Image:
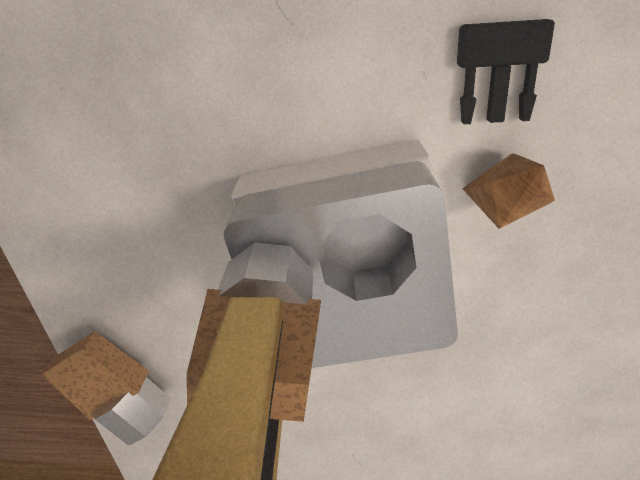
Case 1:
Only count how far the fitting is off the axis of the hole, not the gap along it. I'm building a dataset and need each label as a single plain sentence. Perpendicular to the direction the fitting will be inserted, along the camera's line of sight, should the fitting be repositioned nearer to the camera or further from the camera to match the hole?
It should be repositioned nearer to the camera.
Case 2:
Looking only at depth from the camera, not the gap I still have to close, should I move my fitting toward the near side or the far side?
Toward the near side.
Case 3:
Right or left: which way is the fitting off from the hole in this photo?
It's off to the left.
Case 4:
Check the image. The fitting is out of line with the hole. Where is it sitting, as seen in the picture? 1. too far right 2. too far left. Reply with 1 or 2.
2
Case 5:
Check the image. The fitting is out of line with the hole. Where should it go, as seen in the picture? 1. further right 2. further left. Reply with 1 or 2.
1
